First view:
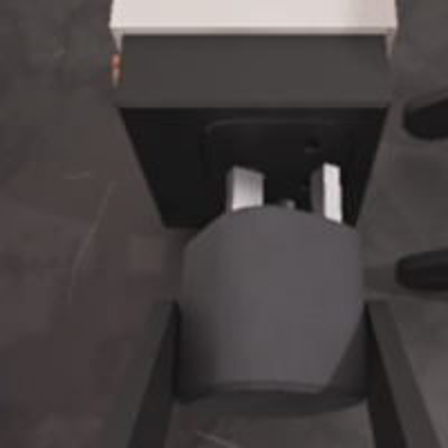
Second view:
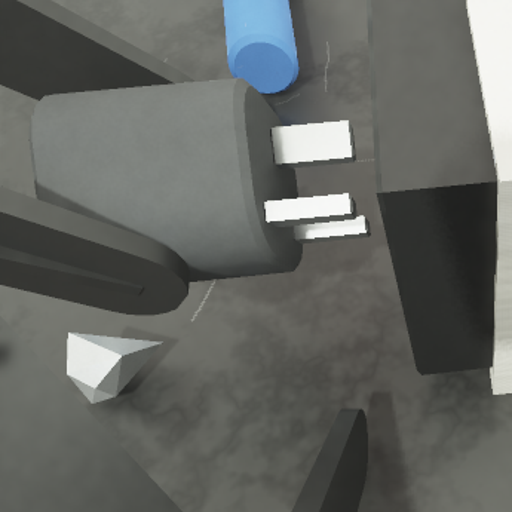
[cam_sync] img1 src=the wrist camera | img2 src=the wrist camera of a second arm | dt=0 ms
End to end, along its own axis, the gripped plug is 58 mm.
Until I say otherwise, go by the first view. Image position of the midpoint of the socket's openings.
[276, 166]

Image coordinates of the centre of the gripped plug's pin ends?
[270, 179]

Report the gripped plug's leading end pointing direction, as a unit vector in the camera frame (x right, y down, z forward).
[0.00, -0.92, 0.39]

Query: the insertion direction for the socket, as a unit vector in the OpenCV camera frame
[0.00, -0.92, 0.39]

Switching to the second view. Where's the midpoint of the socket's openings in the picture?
[391, 193]

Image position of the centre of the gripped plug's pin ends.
[357, 175]

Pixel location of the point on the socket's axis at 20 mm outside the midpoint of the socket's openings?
[304, 202]

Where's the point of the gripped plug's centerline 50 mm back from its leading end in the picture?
[131, 196]

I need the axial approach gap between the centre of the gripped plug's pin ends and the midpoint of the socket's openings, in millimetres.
6.8 mm

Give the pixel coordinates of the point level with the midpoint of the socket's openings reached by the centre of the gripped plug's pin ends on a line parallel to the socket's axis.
[387, 172]

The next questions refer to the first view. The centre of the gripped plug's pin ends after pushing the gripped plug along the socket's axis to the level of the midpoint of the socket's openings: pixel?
[270, 156]

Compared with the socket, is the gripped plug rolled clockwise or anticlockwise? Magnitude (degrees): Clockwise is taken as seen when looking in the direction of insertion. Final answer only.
Clockwise, 29°

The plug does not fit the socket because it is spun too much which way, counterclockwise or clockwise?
clockwise

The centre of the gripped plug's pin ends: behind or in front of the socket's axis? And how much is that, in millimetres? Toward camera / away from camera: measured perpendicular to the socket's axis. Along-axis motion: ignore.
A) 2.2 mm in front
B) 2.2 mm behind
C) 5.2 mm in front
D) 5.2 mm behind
C

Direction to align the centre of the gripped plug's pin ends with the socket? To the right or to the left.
Right

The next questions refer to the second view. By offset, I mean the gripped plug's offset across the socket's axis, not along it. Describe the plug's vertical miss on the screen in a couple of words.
Too far up

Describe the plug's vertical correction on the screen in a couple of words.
Move it down
